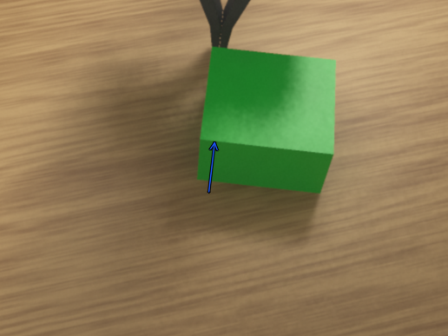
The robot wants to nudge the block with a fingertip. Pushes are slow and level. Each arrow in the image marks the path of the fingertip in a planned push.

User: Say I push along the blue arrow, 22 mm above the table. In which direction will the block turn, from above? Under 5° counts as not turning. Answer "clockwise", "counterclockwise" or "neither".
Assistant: clockwise
